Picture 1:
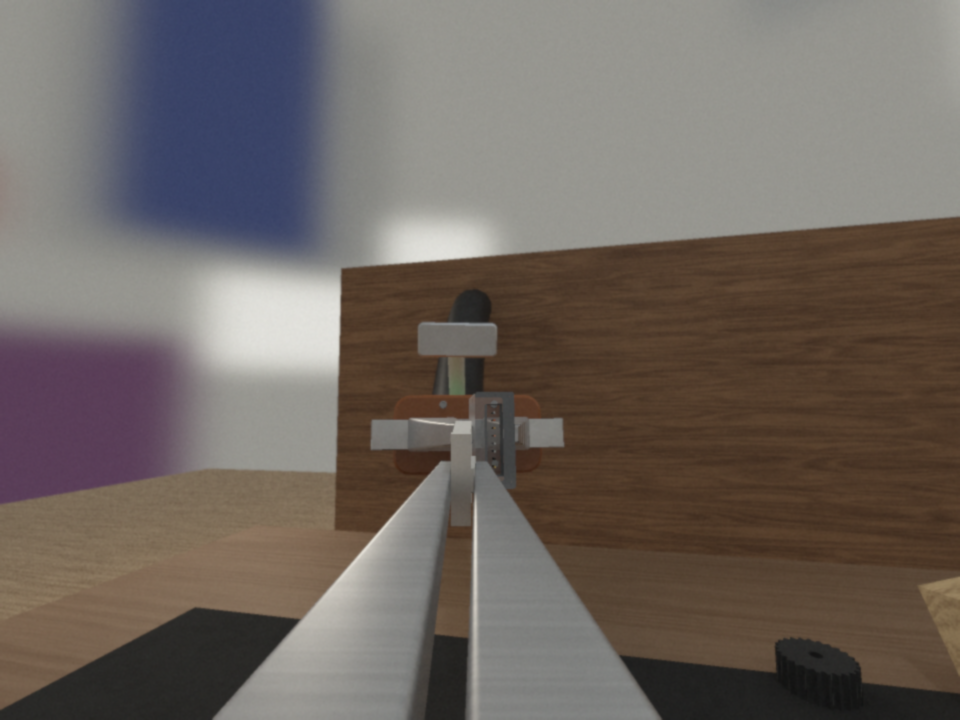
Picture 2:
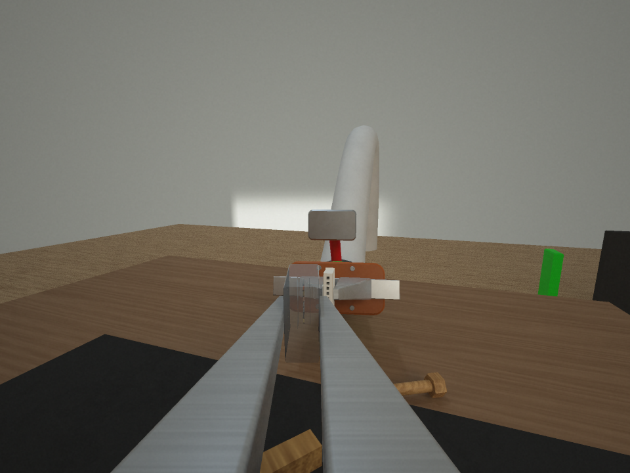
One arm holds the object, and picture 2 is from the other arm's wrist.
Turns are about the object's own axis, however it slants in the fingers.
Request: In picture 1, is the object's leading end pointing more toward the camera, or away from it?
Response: away
